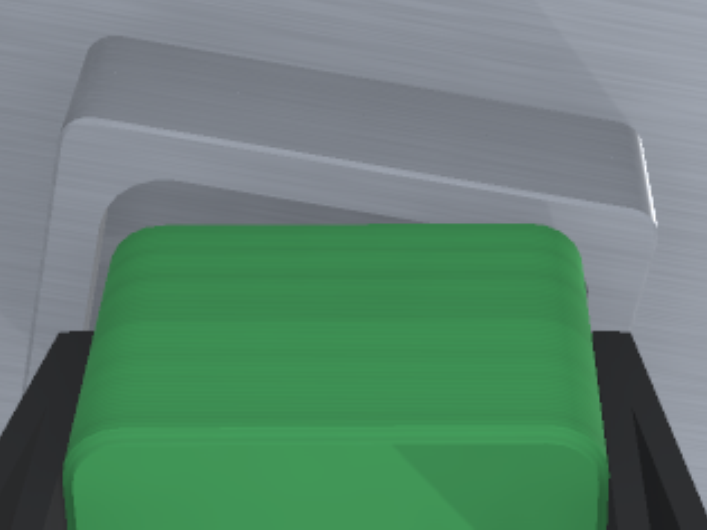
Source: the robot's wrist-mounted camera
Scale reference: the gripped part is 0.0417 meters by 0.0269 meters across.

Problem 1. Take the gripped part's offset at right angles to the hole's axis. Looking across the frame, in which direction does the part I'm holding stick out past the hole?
To the right.
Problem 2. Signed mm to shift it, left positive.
2 mm
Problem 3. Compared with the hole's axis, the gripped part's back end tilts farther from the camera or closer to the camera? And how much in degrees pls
2° farther
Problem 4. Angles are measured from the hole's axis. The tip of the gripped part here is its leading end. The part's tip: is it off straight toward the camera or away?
Toward, by 2°.
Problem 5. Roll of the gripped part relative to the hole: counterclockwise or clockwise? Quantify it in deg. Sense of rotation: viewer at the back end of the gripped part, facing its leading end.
11° counterclockwise
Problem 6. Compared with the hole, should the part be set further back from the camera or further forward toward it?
Further back
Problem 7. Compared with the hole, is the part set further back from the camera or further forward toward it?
Further forward
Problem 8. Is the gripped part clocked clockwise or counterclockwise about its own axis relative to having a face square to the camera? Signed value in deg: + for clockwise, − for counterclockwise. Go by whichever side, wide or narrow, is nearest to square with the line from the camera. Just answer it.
-3
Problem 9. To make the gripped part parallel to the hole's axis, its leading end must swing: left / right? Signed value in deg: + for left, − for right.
-1
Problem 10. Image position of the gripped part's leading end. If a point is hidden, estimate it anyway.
[348, 341]
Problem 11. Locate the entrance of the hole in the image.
[328, 345]
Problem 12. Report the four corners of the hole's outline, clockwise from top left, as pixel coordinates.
[108, 169], [601, 251], [531, 508], [66, 435]
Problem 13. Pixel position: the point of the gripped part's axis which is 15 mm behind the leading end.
[343, 457]
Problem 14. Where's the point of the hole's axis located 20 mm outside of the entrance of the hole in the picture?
[316, 497]
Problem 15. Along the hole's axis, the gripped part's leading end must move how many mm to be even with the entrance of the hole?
1 mm
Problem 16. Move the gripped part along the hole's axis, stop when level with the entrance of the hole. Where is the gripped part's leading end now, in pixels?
[349, 337]
